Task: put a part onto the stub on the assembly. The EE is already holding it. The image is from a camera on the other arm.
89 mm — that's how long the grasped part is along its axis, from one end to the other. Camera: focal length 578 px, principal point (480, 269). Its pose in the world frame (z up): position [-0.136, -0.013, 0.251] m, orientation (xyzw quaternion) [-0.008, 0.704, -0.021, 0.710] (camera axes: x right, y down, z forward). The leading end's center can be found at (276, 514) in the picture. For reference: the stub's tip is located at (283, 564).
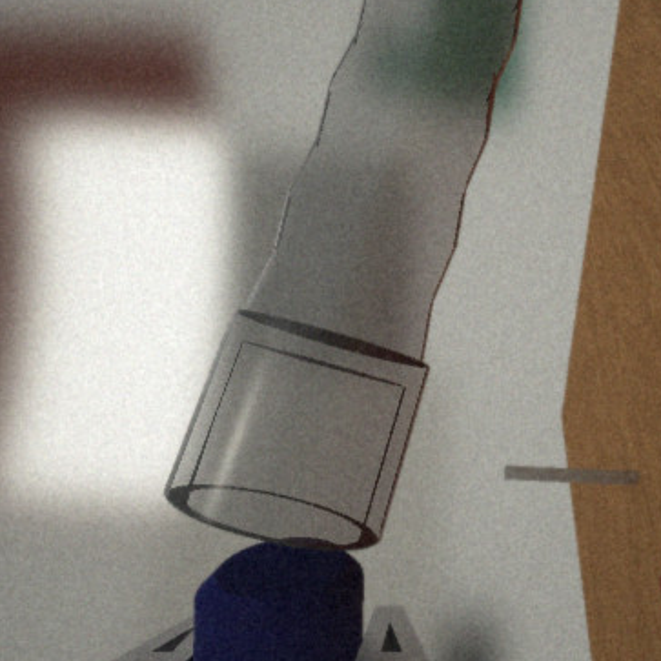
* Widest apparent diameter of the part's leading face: 223 px
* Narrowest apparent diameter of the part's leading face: 51 px
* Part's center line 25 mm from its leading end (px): (348, 299)
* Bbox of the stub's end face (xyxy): [215, 537, 346, 598]
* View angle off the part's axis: 78°
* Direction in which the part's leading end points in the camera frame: [-0.26, 0.93, -0.25]
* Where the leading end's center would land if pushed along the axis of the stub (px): (275, 576)
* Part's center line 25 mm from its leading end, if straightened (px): (280, 286)
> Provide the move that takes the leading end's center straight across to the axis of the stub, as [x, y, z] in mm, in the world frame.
[2.6, 0.0, 0.1]
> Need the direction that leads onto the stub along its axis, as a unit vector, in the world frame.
[0.00, 1.00, -0.03]
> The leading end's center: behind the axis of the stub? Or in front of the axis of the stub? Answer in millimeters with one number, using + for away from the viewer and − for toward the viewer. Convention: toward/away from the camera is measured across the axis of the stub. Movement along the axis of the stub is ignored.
-2.5
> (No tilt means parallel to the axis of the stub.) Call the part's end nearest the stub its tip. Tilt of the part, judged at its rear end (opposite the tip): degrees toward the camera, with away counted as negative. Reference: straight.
-9°
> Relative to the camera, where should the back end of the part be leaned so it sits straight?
Toward the camera
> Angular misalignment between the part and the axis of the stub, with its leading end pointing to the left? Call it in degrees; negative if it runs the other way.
18
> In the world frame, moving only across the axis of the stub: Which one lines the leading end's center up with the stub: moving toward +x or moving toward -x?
+x
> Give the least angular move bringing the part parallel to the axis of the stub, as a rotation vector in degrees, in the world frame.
[-14, 0, -14]
